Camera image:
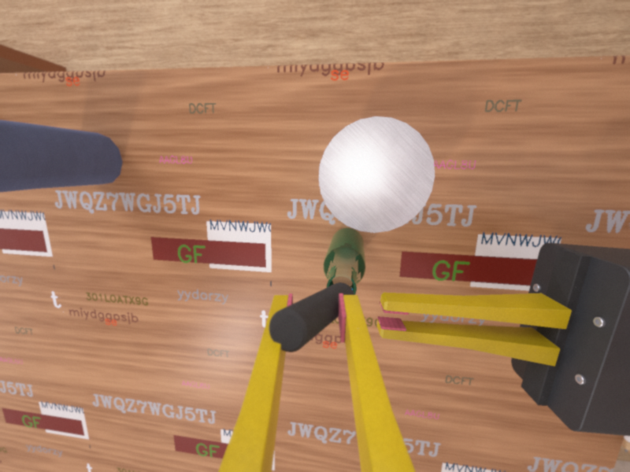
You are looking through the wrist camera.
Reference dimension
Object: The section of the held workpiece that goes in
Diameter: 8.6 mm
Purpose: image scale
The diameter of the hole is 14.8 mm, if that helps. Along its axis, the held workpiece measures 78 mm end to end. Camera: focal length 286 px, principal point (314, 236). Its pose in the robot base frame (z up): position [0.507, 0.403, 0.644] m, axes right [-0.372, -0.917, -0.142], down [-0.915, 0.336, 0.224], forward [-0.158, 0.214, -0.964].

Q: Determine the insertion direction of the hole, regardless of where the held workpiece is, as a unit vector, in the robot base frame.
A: [0.00, 0.00, -1.00]
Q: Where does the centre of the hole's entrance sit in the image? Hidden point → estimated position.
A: (341, 288)
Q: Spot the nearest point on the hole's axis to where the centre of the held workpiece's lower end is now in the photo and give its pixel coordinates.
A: (340, 291)
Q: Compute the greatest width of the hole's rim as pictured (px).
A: 25 px
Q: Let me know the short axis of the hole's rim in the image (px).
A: 23 px
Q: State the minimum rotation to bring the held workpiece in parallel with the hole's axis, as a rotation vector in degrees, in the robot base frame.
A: [9, -17, 0]
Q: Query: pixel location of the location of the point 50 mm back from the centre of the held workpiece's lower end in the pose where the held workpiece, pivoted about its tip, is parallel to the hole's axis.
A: (348, 340)
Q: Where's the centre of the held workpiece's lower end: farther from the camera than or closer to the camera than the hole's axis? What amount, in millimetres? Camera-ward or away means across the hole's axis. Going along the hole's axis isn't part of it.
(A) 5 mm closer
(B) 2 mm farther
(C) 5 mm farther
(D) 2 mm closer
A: D
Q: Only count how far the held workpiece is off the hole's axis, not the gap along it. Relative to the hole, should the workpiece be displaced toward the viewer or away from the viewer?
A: Away from the viewer
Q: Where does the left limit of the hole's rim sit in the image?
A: (328, 286)
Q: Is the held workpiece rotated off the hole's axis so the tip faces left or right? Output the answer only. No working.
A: right
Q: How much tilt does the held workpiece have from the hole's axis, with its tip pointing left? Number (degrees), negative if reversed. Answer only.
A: -15
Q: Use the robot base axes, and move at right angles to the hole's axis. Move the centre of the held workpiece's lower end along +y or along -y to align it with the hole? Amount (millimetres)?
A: +y, 6 mm
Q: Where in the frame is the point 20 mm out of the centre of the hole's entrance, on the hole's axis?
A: (339, 303)
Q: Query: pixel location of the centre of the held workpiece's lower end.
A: (351, 289)
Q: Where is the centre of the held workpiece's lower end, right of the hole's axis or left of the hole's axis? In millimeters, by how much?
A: right, 6 mm
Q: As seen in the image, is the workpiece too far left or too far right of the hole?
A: Too far right
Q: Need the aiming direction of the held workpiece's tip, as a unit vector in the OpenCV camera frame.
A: [0.38, 0.01, 0.93]
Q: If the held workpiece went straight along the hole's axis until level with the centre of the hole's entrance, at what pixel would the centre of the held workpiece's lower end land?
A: (351, 286)
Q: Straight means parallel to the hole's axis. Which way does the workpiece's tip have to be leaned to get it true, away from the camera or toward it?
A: Toward
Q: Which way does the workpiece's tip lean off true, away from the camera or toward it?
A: Away
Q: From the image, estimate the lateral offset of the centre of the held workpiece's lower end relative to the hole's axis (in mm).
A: 6 mm
